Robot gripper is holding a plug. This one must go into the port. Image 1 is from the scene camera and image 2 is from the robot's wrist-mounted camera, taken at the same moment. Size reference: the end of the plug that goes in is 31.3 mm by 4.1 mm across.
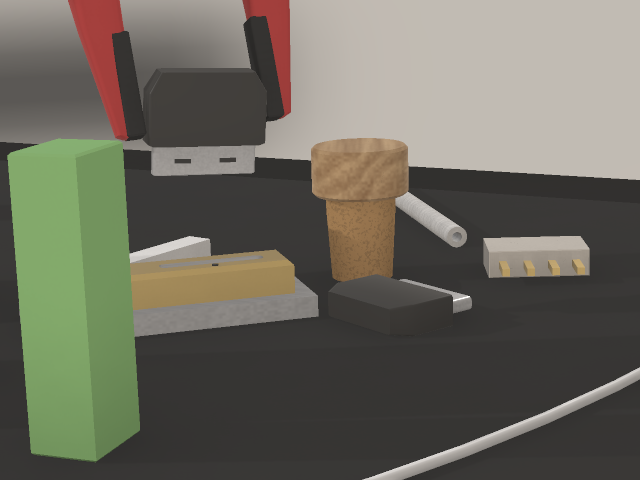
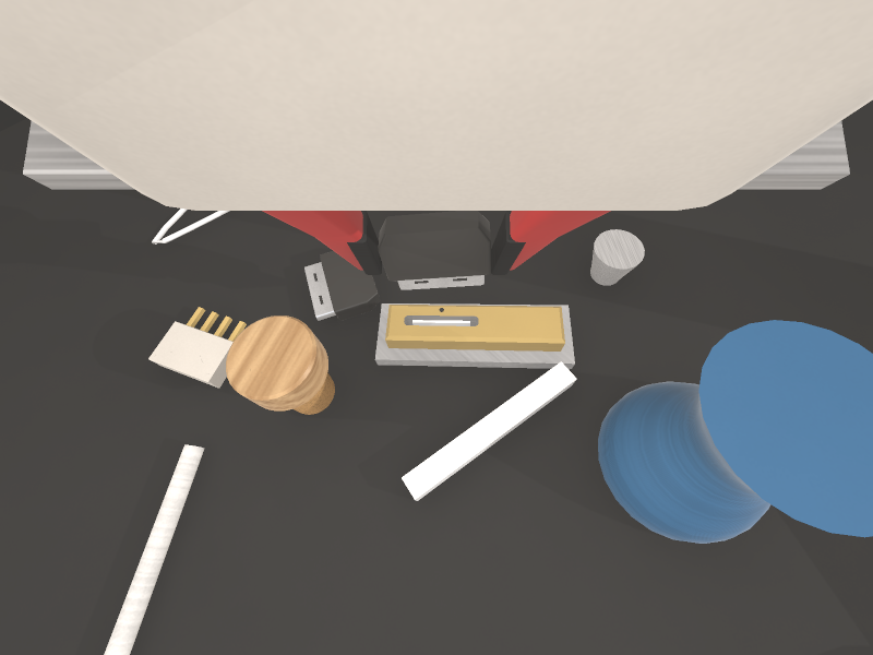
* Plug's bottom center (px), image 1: (203, 173)
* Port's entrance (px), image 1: (211, 261)
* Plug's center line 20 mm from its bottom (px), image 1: (205, 107)
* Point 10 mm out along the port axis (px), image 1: (210, 229)
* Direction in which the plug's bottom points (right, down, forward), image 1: [-0.05, 0.96, 0.27]
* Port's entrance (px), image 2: (441, 320)
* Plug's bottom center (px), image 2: (441, 283)
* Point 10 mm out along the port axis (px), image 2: (440, 309)
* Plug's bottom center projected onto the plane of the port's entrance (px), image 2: (444, 318)
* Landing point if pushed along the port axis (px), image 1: (207, 263)
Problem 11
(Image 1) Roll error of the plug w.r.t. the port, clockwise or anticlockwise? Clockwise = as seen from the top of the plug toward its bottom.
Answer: Anticlockwise
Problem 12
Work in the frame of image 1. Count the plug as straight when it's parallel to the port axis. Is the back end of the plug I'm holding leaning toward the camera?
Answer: Yes.
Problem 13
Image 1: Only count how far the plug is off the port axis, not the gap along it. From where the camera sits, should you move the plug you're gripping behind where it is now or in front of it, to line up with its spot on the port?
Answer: Behind
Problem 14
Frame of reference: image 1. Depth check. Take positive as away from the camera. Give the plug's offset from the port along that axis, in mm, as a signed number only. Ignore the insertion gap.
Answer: -2
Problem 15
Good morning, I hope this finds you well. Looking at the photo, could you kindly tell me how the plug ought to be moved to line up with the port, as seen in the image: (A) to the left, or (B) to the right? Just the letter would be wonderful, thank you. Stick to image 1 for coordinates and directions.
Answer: B
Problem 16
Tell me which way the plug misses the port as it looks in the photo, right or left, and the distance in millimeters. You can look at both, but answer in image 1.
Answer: Left, 1 millimeter
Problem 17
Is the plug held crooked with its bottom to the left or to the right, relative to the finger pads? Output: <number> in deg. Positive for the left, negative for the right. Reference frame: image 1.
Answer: +7
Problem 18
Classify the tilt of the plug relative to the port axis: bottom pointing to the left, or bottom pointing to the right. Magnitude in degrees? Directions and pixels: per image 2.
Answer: 3 degrees right
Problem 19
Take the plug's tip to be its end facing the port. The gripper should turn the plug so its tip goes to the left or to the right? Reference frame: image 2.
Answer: So the tip goes to the left.
